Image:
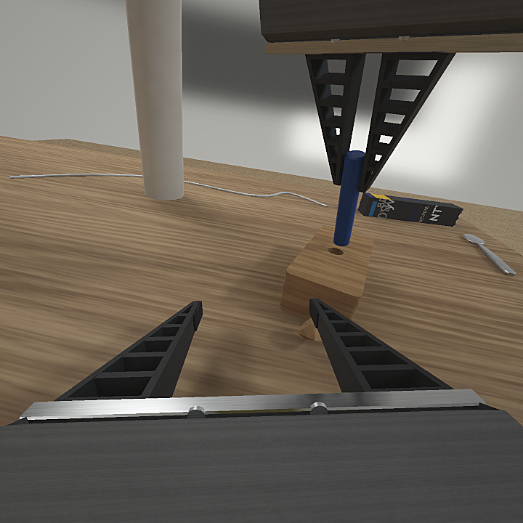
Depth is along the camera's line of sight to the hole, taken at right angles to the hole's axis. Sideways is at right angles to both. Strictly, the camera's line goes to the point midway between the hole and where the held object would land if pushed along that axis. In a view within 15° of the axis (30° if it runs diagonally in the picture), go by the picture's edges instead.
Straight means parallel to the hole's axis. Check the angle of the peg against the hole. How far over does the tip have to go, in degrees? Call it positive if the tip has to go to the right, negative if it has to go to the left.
-6°

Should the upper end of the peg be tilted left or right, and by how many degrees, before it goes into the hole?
Right, 6 degrees

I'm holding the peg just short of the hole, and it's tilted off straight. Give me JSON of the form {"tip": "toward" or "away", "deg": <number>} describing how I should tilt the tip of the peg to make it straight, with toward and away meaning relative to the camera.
{"tip": "toward", "deg": 19}

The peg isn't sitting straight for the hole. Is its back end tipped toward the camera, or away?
Toward

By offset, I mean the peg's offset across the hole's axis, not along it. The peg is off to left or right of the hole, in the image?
Right

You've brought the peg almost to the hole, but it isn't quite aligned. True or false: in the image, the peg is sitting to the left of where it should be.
False

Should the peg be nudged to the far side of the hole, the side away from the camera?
No

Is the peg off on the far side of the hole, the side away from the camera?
Yes
